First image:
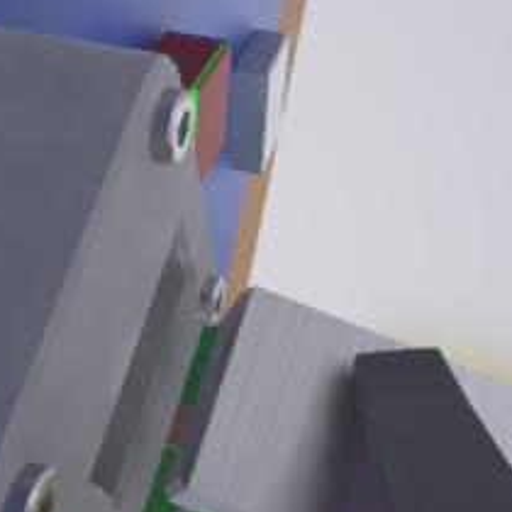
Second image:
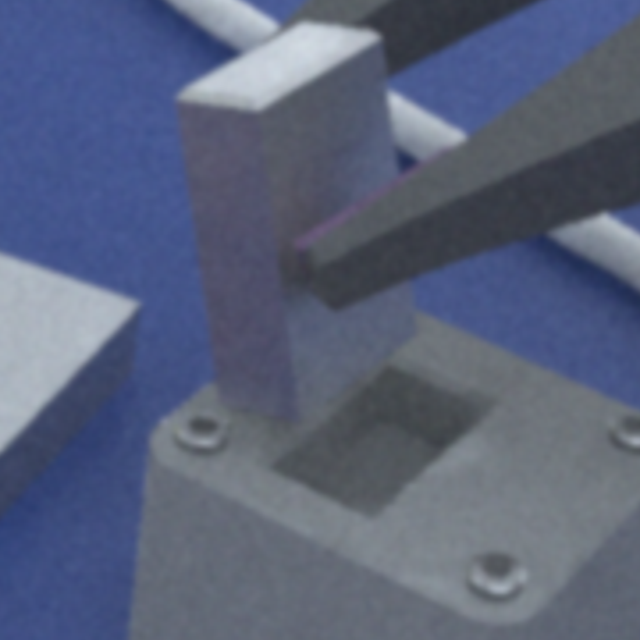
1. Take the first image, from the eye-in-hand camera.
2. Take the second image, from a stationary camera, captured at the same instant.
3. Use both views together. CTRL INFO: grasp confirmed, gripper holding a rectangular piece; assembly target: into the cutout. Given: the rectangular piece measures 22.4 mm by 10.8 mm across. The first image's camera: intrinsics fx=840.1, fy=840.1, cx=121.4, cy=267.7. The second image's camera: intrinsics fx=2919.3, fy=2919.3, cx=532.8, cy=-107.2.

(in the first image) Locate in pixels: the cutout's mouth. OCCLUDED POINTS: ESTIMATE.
[149, 368]

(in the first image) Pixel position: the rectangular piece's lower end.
[202, 390]

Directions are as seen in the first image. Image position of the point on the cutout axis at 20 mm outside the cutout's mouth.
[353, 425]

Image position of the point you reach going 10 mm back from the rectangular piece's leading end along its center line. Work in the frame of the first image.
[291, 425]

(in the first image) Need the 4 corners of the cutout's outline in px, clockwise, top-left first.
[179, 228], [193, 283], [120, 501], [93, 476]

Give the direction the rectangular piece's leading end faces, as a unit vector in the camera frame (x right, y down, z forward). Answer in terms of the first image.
[-0.93, -0.36, 0.03]

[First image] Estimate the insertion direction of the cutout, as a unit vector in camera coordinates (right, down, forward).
[-0.93, -0.23, 0.29]

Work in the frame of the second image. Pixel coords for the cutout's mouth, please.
[382, 431]

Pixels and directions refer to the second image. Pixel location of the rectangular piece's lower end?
[321, 376]

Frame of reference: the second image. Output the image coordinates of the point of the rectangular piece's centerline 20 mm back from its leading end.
[299, 208]

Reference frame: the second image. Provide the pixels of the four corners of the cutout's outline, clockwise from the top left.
[268, 462], [391, 356], [490, 403], [372, 512]

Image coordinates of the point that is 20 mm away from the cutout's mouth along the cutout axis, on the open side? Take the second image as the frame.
[404, 280]

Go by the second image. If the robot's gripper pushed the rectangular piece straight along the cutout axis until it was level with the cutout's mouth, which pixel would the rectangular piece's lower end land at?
[317, 408]

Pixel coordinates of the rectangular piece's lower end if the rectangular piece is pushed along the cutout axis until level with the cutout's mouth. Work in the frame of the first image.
[164, 379]

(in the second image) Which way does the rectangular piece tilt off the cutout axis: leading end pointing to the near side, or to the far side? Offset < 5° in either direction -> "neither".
Near side

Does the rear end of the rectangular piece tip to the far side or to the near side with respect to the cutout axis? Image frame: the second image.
Far side

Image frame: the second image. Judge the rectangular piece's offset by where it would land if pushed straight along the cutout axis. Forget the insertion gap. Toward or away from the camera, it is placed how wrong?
Too far away from the camera

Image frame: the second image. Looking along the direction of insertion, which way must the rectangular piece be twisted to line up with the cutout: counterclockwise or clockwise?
counterclockwise

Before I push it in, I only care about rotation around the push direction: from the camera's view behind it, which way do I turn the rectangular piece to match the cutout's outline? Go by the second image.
Counterclockwise

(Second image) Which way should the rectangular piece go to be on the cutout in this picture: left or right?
right

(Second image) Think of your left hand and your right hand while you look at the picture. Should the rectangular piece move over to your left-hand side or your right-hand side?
It should move over to the right-hand side.

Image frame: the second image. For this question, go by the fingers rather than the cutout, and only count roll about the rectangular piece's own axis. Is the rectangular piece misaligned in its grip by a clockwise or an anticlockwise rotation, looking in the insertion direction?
Anticlockwise

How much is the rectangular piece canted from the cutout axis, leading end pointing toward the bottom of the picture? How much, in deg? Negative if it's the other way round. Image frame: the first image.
-6
